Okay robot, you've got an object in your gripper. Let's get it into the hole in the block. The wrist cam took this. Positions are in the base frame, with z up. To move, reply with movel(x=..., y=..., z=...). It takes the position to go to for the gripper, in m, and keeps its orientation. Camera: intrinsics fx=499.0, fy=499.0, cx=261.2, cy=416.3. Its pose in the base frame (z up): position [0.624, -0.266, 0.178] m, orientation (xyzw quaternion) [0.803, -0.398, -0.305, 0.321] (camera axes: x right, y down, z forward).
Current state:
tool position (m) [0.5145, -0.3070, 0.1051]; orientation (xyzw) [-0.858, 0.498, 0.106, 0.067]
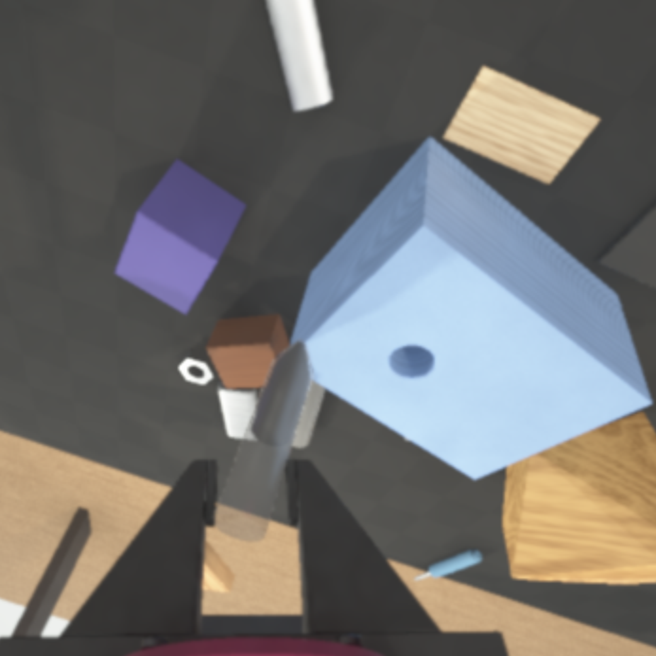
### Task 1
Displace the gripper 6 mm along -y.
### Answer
movel(x=0.5145, y=-0.3130, z=0.1051)
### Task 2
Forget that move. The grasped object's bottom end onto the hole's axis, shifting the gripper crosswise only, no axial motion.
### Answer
movel(x=0.5316, y=-0.3391, z=0.1051)
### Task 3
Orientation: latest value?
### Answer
[-0.858, 0.498, 0.106, 0.067]
